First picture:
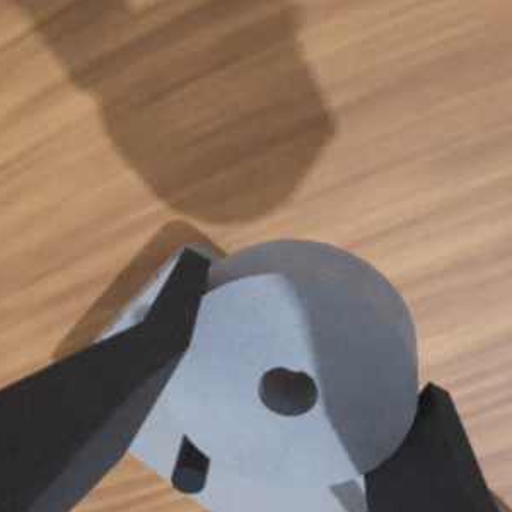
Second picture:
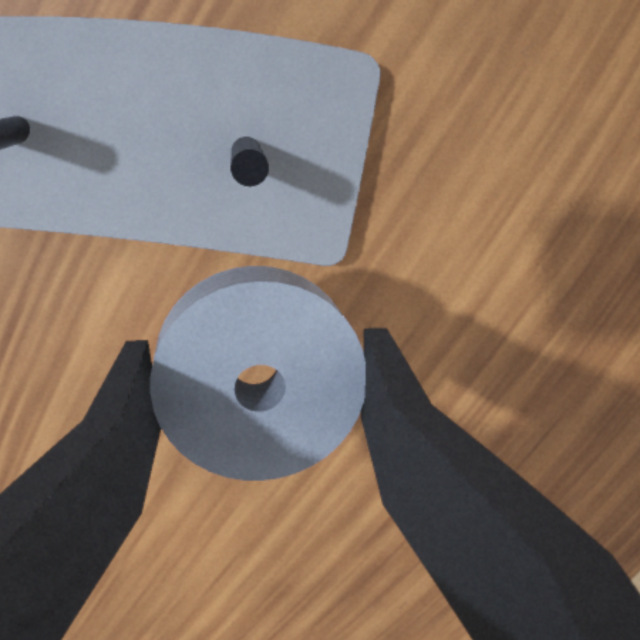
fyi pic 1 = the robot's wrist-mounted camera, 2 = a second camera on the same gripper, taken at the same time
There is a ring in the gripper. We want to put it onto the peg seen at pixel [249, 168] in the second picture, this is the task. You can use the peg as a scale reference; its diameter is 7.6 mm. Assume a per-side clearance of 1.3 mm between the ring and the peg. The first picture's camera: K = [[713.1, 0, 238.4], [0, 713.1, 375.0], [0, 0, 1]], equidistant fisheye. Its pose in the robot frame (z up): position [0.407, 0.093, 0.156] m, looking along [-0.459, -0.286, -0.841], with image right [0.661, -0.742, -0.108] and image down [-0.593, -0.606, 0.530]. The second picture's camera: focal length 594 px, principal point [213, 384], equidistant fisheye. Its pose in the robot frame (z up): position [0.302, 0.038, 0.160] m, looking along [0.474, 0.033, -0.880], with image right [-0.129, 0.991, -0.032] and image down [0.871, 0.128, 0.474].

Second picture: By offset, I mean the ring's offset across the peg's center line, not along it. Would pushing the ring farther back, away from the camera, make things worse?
Yes
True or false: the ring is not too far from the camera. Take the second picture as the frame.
False
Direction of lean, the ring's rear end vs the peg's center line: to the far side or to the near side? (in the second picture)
near side
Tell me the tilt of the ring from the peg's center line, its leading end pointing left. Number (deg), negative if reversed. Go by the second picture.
3
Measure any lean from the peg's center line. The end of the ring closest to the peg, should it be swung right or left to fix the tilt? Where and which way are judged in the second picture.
It should be swung right.
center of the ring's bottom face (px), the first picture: [297, 348]
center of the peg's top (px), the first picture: [188, 481]
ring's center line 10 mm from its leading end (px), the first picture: [290, 379]
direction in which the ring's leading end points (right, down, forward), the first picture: [0.19, -0.55, 0.81]
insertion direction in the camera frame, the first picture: [0.11, -0.53, 0.84]
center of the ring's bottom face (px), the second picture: [254, 362]
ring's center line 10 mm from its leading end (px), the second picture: [258, 380]
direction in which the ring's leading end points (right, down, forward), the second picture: [-0.02, -0.40, 0.91]
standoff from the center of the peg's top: 2 mm
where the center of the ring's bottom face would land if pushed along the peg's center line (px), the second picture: [254, 358]
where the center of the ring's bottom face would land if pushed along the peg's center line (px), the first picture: [298, 342]
